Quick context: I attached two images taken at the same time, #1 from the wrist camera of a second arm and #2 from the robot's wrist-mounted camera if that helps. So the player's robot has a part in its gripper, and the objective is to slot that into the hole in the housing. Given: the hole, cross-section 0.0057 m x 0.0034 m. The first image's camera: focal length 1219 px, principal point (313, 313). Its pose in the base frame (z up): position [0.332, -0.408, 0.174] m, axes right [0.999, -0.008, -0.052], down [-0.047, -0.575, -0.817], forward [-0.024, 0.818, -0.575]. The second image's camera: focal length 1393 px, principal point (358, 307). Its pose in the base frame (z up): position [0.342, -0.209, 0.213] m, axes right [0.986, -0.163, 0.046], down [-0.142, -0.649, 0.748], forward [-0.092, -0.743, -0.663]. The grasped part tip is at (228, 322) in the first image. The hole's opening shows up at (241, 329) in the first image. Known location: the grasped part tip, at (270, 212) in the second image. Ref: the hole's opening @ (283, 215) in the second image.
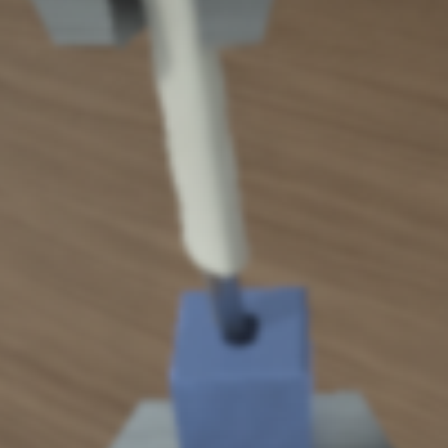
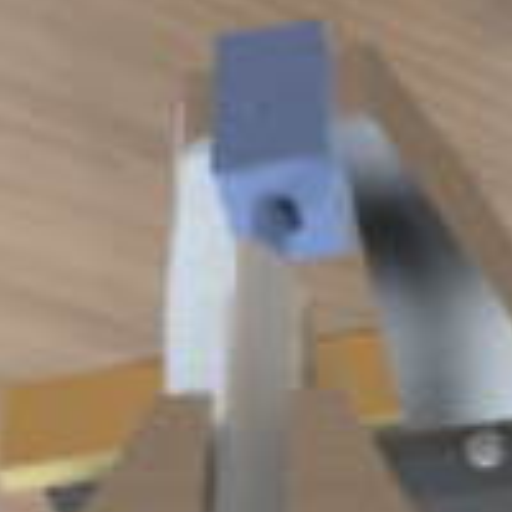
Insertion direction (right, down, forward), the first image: [0.05, 0.82, 0.57]
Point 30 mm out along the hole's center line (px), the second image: (286, 439)
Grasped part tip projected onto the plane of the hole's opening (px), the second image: (270, 211)
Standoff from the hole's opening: 0.2 mm

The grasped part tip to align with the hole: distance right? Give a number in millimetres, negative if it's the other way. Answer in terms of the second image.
+1.4

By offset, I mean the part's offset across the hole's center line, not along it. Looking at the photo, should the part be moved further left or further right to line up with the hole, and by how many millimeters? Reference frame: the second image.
Further right, 1.4 mm
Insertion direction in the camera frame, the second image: [-0.04, -0.74, 0.67]

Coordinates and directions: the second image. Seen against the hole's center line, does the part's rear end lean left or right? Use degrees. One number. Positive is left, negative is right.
+2

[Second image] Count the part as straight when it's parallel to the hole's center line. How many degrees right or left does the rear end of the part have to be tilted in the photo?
2° right.
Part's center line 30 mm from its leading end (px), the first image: (181, 27)
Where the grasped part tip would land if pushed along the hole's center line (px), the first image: (228, 324)

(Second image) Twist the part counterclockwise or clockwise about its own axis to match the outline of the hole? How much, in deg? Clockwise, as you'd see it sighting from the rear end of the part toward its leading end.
Can't tell exactly from this view: somewhere between 26° clockwise and 7° counterclockwise. A closer look or another angle would help.
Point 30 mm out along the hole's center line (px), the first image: (210, 32)
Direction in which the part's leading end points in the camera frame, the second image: [0.00, -0.75, 0.67]
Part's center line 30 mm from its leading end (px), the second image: (258, 439)
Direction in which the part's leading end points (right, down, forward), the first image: [0.09, 0.82, 0.57]

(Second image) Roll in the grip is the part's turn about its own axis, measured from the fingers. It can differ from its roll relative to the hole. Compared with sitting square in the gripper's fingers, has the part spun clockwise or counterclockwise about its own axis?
Counterclockwise

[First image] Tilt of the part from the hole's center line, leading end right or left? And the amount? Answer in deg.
Right, 2°

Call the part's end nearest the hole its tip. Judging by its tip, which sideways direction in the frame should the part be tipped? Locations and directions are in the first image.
Left
